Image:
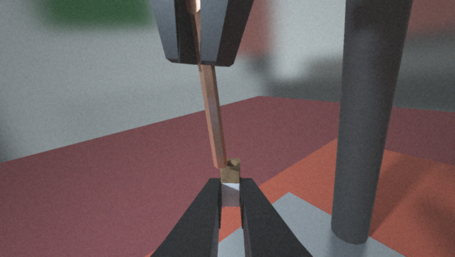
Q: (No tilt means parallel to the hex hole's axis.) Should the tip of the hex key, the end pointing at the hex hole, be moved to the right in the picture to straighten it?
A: No
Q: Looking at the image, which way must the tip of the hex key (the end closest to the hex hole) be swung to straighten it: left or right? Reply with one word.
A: left
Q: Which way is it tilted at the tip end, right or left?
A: right
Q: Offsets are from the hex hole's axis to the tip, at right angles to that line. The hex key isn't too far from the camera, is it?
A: No, it isn't.
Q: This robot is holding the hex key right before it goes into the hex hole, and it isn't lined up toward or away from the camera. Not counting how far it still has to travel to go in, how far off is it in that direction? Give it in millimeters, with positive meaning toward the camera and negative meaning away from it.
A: +9.1 mm
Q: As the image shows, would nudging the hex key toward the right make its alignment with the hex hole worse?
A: No
